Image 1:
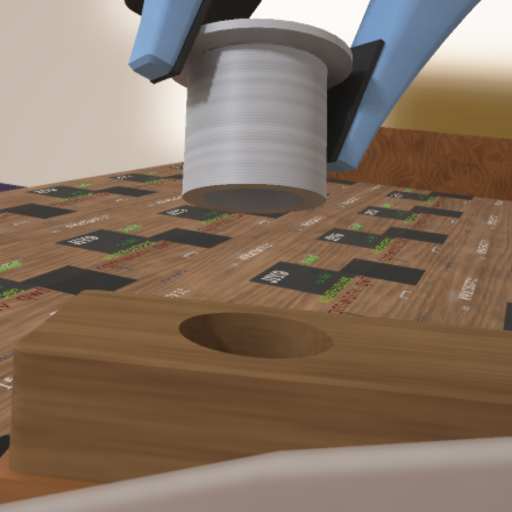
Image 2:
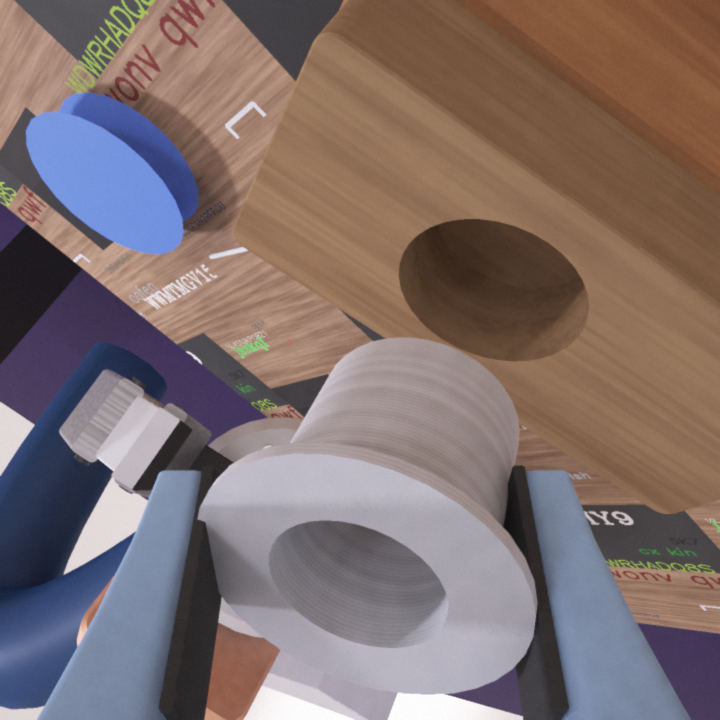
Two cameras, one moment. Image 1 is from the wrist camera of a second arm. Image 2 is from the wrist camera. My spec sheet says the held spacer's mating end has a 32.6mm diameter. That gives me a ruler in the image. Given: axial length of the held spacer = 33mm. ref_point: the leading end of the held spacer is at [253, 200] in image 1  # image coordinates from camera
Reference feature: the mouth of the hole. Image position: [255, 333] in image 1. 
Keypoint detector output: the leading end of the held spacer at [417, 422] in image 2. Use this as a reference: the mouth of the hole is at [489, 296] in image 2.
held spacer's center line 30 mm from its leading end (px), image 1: [257, 74]
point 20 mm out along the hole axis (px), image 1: [262, 249]
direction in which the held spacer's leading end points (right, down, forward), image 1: [-0.04, 0.98, -0.17]
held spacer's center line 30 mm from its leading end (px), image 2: [363, 566]
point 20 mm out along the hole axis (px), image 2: [457, 377]
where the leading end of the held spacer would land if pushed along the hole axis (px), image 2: [472, 290]
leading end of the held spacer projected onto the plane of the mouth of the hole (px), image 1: [242, 333]

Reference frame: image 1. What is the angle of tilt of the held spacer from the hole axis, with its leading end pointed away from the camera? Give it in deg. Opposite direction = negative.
-17.1

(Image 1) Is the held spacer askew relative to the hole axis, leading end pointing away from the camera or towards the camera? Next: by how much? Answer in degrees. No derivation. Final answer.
towards, 17.1°

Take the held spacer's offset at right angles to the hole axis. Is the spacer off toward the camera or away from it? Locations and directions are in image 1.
toward

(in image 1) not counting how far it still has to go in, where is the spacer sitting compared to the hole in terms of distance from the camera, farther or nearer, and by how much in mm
nearer, 1.2 mm

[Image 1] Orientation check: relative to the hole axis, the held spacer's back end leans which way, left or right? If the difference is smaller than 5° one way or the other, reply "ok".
ok

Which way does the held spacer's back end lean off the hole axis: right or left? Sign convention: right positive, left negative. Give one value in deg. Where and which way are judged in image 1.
-3.5
